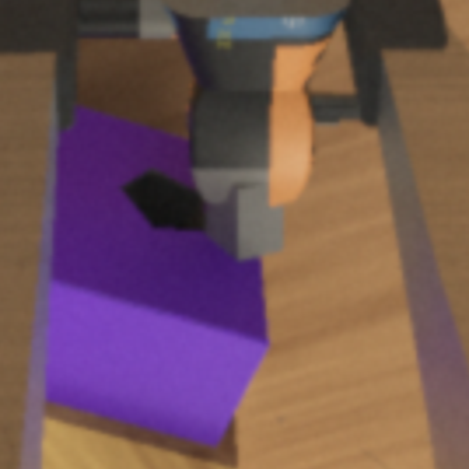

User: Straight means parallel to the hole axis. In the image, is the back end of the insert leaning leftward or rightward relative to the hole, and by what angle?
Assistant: Leftward, 20°

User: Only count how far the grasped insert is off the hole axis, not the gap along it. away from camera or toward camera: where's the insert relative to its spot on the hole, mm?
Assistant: toward camera, 1.3 mm

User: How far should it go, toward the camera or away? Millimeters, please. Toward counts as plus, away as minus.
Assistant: -1.3 mm

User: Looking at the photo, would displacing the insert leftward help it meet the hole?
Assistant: Yes
